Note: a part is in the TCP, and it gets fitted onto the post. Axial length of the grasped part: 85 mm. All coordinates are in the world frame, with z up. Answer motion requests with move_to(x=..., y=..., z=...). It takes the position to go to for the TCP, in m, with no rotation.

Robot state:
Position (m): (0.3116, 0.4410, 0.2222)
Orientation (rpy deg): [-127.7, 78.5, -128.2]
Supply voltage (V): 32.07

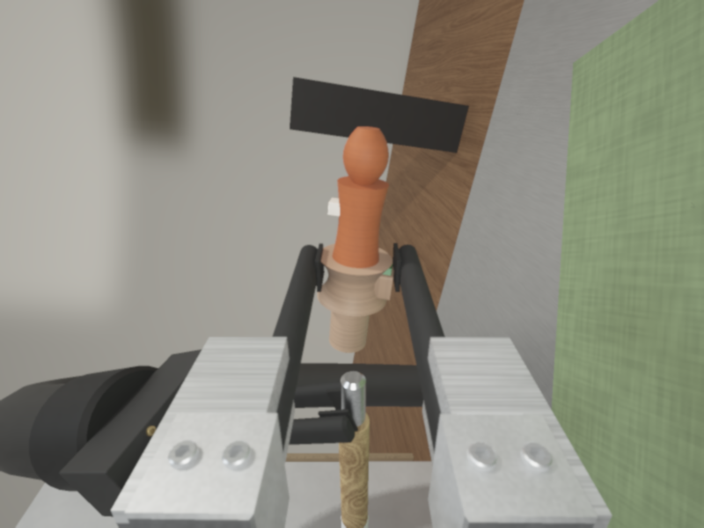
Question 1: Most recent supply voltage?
32.07 V
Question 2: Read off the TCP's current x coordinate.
0.3116
